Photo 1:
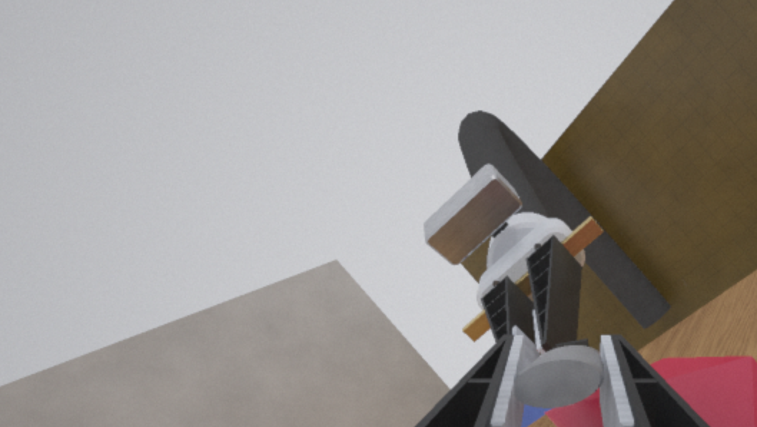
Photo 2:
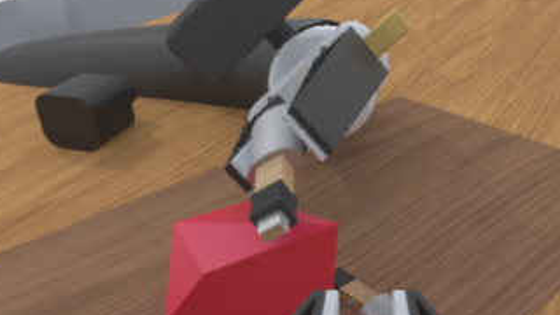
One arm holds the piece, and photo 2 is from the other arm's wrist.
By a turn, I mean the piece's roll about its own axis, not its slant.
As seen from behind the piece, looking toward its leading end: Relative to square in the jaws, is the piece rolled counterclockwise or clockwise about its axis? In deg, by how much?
Counterclockwise, 10.3°
